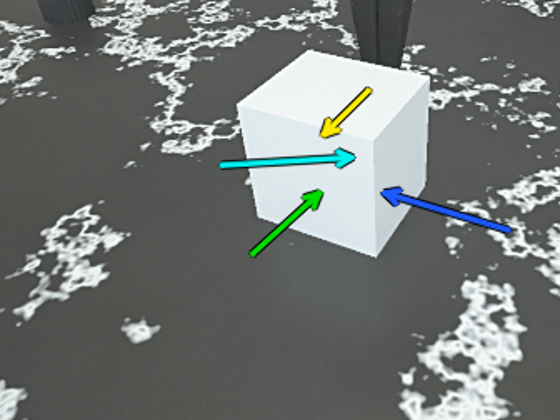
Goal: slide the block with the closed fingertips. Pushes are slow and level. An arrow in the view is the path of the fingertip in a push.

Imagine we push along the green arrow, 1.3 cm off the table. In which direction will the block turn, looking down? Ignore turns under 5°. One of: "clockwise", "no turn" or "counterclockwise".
no turn
